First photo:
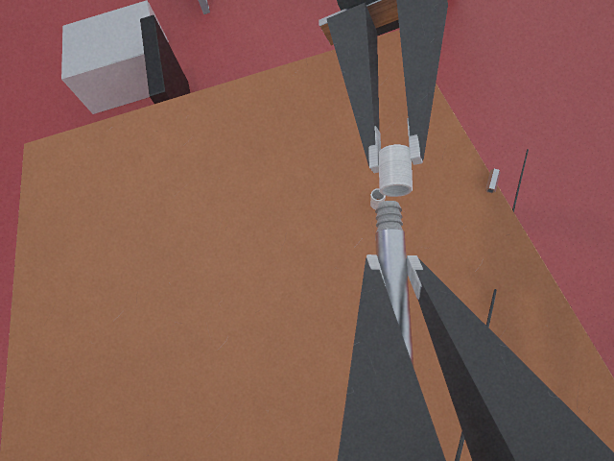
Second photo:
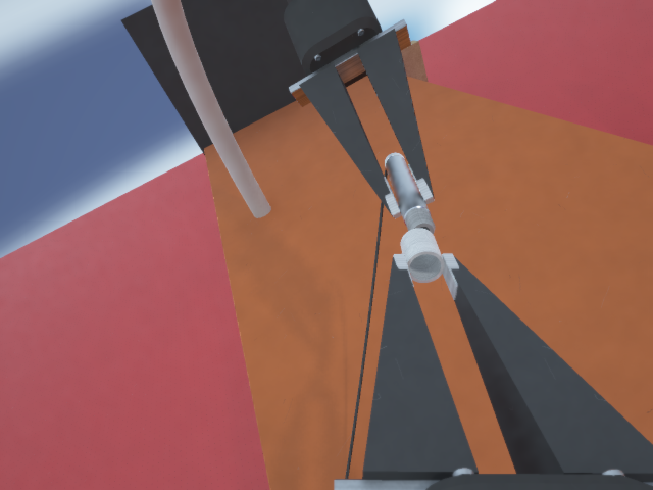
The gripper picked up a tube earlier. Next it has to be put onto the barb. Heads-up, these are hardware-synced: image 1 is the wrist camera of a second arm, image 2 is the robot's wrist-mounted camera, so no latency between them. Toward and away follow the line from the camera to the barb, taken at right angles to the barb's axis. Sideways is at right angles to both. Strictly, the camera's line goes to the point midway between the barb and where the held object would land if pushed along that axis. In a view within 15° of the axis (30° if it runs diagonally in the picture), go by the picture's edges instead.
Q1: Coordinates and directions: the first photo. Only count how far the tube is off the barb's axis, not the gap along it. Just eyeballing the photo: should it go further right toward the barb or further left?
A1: It should go further left.

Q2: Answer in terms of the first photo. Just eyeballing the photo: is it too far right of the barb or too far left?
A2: It's too far right.

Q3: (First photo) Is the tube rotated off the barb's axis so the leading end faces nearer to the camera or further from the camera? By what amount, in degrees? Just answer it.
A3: 0°

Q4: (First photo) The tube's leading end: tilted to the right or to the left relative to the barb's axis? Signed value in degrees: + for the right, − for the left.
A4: -2
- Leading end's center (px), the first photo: (395, 190)
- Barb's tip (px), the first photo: (388, 204)
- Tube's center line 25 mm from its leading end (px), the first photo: (394, 153)
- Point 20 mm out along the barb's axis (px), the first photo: (386, 173)
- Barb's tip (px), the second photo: (423, 232)
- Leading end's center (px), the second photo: (417, 242)
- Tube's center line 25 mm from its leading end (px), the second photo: (425, 267)
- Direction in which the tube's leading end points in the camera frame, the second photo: [0.05, -0.51, 0.86]
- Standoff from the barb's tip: 8.6 mm
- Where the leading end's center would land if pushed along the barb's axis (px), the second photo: (414, 235)
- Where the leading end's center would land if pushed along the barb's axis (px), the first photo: (396, 204)

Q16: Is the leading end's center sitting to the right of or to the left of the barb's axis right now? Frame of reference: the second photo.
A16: Left

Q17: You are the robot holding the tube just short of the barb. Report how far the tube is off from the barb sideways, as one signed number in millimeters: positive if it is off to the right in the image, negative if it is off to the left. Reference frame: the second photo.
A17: -5.0 mm
